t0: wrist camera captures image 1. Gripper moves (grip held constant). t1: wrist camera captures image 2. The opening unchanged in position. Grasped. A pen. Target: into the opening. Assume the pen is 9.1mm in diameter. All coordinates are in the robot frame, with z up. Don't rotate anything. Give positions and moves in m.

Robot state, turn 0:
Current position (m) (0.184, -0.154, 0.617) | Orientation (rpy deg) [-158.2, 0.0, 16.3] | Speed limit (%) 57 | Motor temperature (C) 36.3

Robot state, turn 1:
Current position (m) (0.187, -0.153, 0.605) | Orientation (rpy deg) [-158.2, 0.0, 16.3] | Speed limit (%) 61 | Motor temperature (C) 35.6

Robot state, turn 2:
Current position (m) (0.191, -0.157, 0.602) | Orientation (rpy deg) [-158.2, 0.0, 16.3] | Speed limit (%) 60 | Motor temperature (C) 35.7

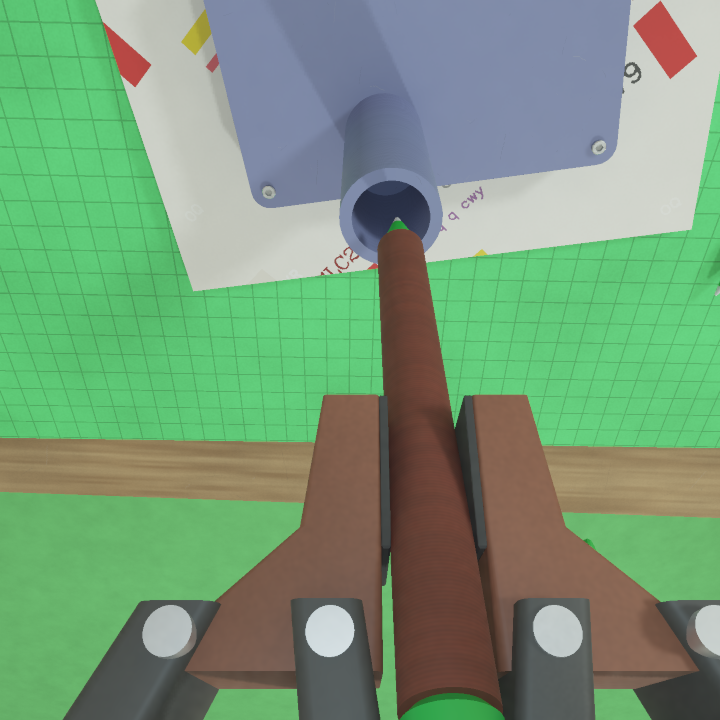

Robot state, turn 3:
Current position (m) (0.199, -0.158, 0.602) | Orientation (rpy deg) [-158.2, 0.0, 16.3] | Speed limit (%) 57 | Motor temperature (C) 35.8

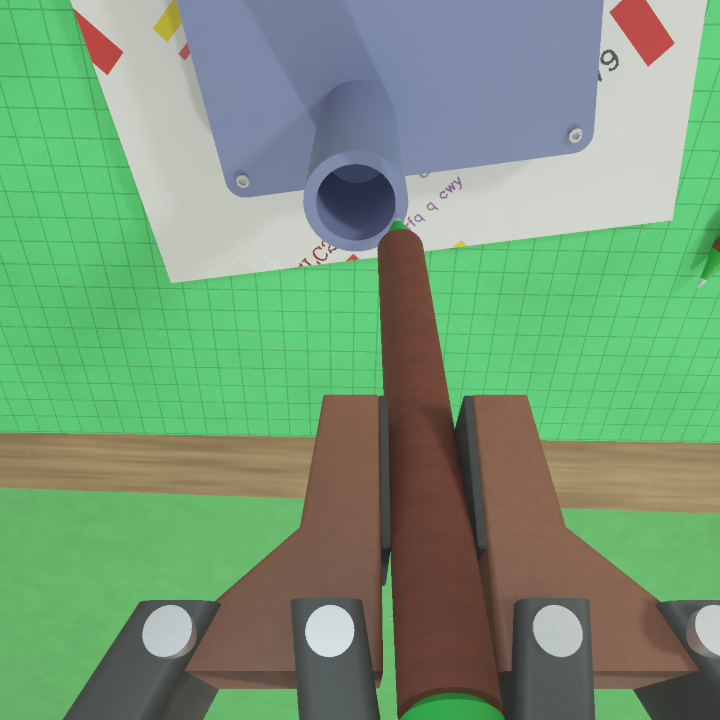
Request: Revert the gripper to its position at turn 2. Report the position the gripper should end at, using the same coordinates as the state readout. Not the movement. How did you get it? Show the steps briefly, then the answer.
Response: Now at (0.199, -0.158, 0.602)
Move by (-0.008, 0.001, 0.000)
x: 0.199 - 0.008 = 0.191
y: -0.158 + 0.001 = -0.157
z: 0.602 + 0.000 = 0.602
Final answer: (0.191, -0.157, 0.602)
